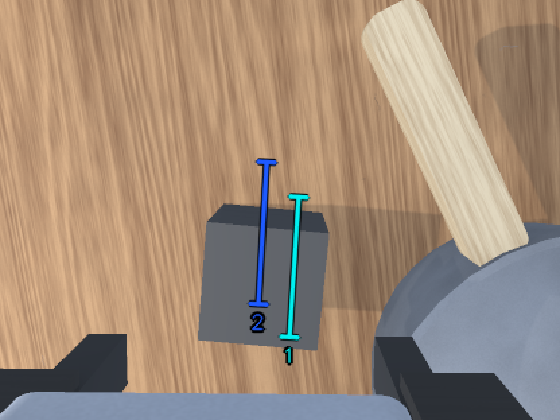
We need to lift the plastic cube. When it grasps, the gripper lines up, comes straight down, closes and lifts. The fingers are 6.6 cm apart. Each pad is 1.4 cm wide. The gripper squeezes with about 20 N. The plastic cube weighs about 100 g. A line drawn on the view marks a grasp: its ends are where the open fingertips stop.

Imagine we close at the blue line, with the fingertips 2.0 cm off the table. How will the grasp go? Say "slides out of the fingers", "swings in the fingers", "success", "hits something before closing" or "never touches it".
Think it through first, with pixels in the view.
Open fingertips: [258, 303] and [266, 161]
Way in: a finger hits the plastic cube at [267, 345].
Answer: hits something before closing
